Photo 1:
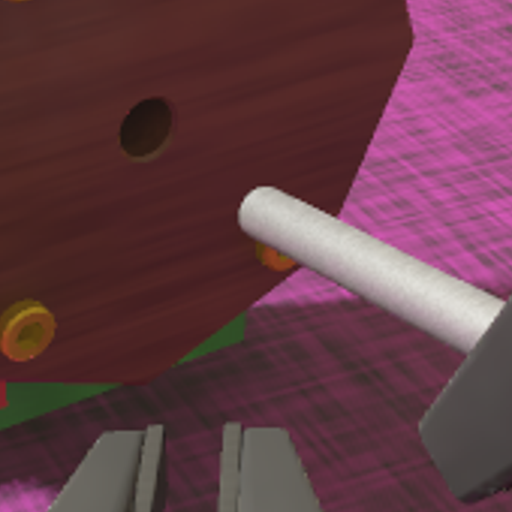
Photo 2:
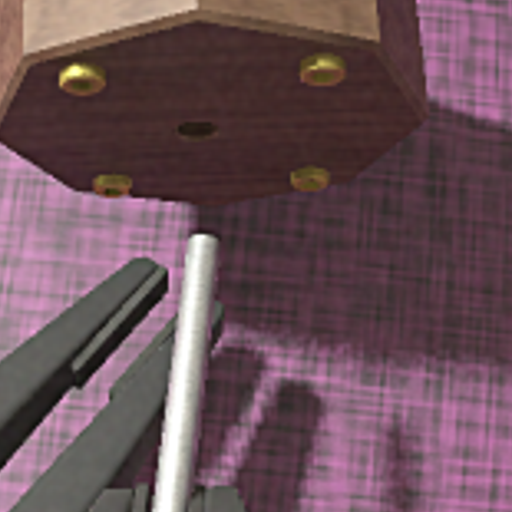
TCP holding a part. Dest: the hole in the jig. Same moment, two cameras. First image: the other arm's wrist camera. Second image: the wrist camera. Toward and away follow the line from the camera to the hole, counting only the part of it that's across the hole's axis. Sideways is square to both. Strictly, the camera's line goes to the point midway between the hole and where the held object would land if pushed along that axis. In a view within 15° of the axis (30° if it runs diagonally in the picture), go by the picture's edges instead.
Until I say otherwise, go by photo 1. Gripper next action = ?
Swing the part's rear end 5 deg down in the image and 14 deg farther from the camera, pivoting on its tip. Move the part 0.5 mm closer to the camera. Then guide it straight in.
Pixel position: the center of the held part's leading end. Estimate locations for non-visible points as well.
[262, 212]
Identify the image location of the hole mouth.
[148, 130]
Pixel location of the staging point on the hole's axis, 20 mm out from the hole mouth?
[282, 229]
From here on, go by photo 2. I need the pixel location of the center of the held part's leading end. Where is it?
[204, 244]
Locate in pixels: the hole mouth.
[197, 131]
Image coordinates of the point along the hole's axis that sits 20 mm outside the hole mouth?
[201, 267]
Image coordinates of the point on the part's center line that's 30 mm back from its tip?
[179, 448]
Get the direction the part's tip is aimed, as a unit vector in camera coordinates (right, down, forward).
[0.13, -0.91, 0.39]
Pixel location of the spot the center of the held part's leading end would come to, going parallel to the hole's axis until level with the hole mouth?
[200, 132]
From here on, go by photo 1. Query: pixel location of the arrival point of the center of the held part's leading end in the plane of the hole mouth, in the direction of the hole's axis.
[152, 131]
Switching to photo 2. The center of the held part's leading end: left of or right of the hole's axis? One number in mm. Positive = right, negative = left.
0.5
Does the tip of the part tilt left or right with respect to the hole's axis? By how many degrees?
Right, 7 deg
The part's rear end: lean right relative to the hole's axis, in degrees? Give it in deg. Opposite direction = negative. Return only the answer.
-7
